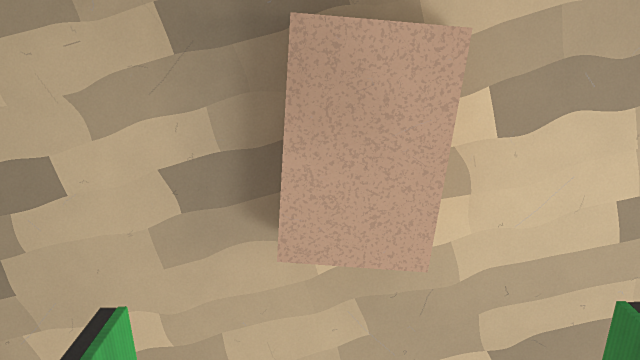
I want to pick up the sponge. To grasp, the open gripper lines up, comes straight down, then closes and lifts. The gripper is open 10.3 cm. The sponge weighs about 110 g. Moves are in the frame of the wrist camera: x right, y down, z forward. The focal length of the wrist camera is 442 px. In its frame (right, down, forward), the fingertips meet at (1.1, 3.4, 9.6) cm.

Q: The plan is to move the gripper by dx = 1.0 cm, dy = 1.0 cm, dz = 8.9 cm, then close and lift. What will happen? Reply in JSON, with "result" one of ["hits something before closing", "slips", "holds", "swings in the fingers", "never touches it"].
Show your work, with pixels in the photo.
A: Open fingertips: (248, 285) and (493, 282)
Their height above the table: 1.6 cm
Way in: clear.
Between the pads: nothing. They close 0.3 cm to the side of it.
Answer: {"result": "never touches it"}
